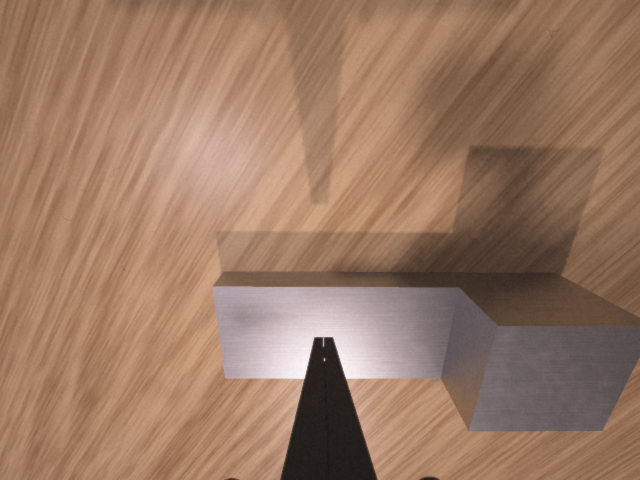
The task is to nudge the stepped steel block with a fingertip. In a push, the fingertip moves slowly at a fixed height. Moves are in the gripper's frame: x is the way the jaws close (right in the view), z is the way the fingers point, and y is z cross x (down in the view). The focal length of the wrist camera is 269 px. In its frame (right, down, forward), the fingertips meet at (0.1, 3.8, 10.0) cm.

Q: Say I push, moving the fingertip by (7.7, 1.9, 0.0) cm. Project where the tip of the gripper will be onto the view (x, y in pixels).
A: (516, 379)

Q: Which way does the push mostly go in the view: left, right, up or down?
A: right

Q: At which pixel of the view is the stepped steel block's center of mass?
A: (436, 336)

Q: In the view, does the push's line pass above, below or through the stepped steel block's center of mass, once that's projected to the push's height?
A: Through it

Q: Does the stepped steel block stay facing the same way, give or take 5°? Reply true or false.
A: true

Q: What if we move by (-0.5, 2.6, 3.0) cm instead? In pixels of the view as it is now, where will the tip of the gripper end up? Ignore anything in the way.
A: (311, 342)
